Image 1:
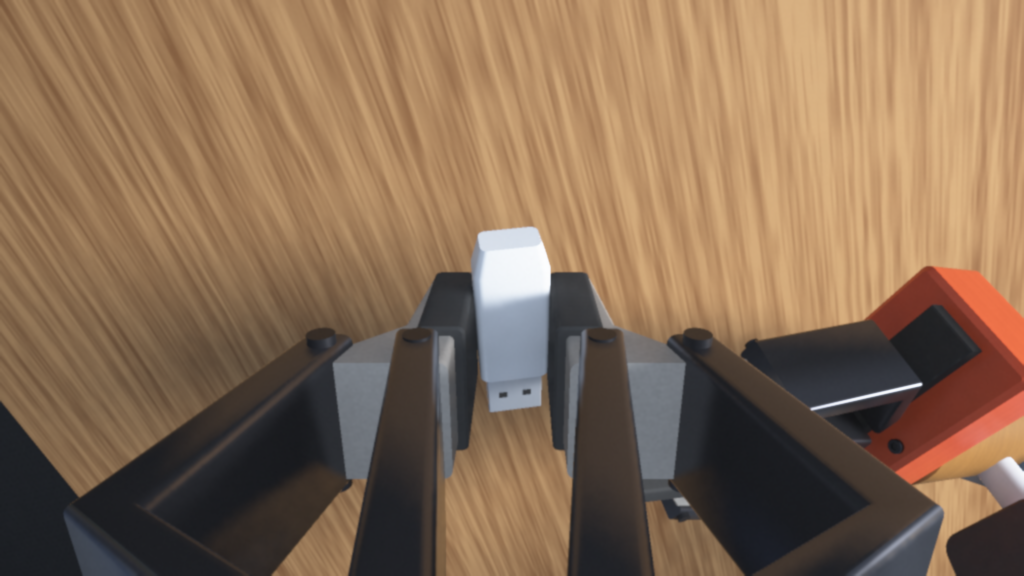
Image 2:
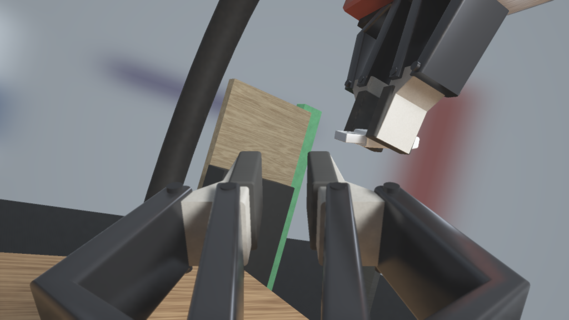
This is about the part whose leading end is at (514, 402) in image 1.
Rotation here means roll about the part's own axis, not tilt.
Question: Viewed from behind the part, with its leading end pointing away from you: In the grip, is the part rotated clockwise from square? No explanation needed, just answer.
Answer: no
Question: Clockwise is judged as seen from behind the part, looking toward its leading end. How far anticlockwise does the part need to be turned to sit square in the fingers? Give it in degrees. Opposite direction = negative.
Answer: -9
